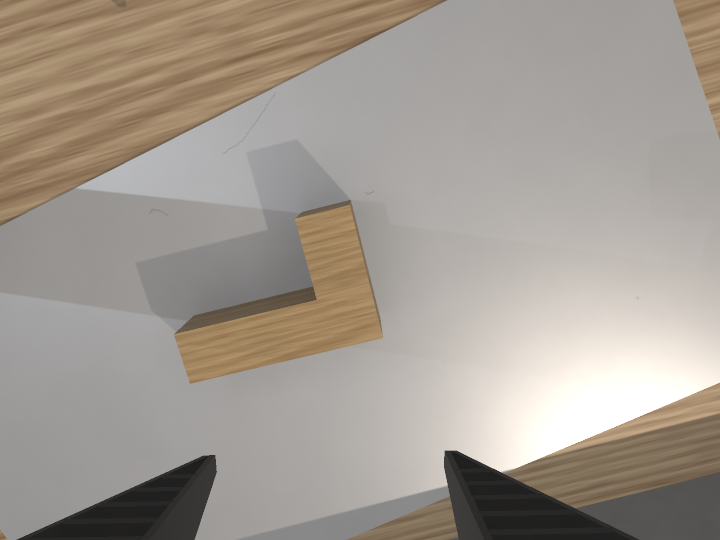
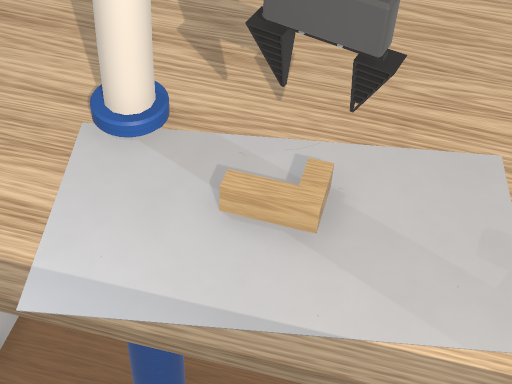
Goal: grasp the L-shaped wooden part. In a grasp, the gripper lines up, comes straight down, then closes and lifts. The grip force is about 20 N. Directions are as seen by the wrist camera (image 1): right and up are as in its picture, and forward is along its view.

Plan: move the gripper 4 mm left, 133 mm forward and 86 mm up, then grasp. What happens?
It's held firmly, and lifts cleanly.

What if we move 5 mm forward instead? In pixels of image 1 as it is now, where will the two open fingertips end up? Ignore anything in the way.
(220, 456) and (441, 452)

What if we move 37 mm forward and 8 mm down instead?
(244, 449) and (427, 446)

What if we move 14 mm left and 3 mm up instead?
(166, 451) and (394, 446)

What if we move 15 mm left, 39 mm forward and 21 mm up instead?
(203, 362) and (384, 359)
